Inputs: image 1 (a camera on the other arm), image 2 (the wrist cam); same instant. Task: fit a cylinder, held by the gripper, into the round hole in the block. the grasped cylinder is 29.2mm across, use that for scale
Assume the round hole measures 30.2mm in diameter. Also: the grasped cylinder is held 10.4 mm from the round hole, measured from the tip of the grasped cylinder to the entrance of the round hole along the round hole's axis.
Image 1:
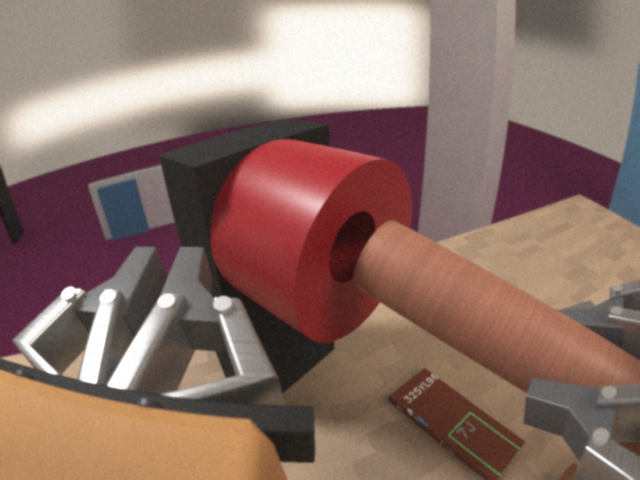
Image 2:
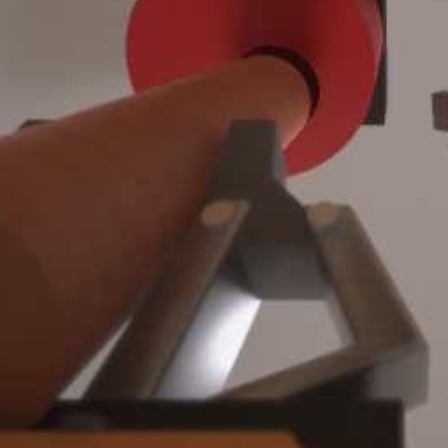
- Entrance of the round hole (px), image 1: [354, 247]
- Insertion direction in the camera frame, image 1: [-0.74, -0.32, 0.59]
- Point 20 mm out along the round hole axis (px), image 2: [259, 109]
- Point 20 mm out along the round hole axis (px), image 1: [397, 265]
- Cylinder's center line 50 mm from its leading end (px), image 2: [207, 137]
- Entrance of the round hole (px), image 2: [274, 89]
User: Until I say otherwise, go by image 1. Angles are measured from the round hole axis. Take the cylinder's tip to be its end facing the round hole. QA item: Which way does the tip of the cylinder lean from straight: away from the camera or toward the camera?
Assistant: The tip leans 6° toward the camera.
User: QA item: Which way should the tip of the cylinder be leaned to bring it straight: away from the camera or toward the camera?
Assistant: The tip should be leaned 6° away from the camera.
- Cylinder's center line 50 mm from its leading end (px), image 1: [493, 322]
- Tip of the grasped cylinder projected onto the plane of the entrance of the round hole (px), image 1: [355, 245]
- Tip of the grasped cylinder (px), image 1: [377, 254]
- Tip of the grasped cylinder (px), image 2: [264, 100]
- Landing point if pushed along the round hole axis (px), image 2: [272, 91]
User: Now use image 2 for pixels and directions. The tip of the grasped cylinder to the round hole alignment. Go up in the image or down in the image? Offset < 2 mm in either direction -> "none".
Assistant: none
